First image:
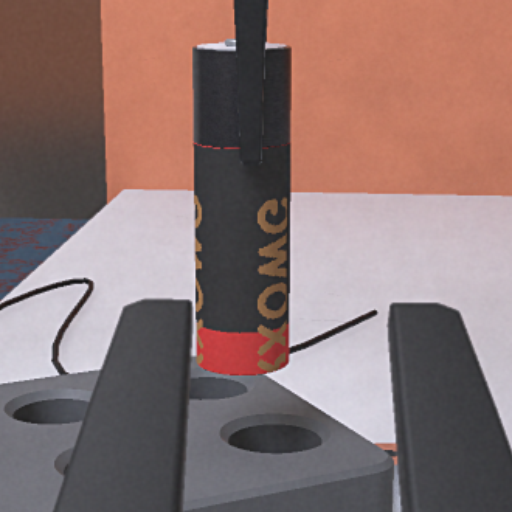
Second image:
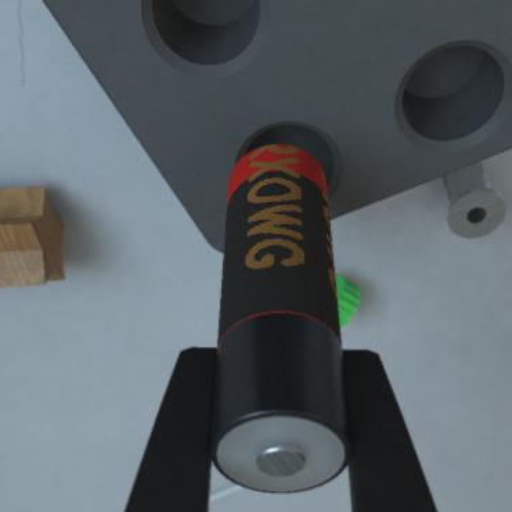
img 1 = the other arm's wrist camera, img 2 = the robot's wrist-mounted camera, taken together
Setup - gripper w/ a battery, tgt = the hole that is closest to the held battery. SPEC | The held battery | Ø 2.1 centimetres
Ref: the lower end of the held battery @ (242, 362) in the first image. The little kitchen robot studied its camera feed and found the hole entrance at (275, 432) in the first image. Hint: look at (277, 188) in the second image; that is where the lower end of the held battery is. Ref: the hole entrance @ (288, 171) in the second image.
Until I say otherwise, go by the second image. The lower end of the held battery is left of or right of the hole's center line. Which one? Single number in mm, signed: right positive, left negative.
-2.6

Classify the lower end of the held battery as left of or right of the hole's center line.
left

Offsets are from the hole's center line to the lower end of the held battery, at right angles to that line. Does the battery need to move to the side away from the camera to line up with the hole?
Yes

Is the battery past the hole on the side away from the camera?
No
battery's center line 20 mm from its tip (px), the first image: (242, 276)
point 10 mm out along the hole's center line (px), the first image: (275, 392)
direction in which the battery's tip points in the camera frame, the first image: [0.00, 0.96, 0.30]
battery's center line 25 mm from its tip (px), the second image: (278, 262)
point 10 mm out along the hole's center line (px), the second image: (289, 195)
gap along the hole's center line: 18.2 mm
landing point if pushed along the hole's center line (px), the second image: (276, 143)
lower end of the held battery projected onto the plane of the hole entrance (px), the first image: (242, 437)
